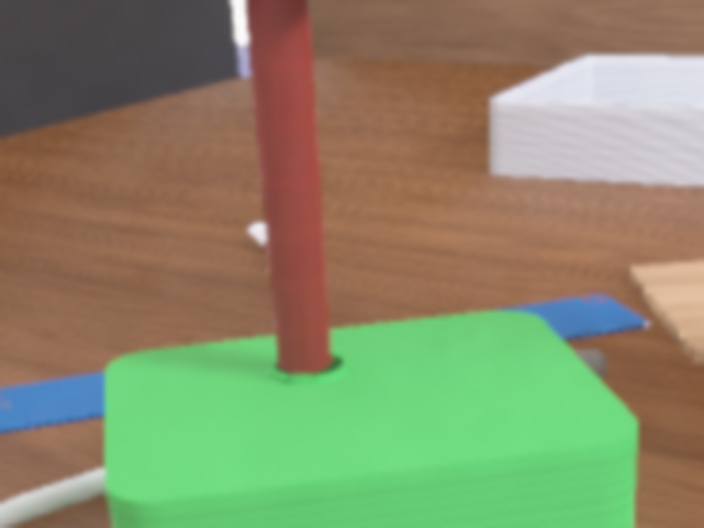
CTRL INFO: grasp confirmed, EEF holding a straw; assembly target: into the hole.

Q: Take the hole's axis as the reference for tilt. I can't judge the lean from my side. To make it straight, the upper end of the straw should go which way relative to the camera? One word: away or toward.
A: away
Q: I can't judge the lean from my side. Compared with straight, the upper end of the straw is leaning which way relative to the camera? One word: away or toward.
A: toward
